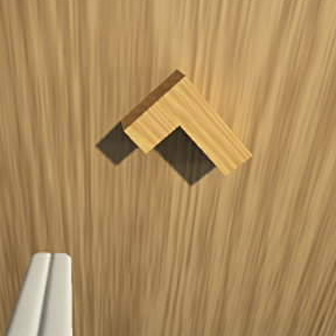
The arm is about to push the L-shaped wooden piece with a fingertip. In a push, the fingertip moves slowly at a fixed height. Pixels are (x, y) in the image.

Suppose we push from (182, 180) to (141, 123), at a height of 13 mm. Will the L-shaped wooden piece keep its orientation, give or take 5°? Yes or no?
No
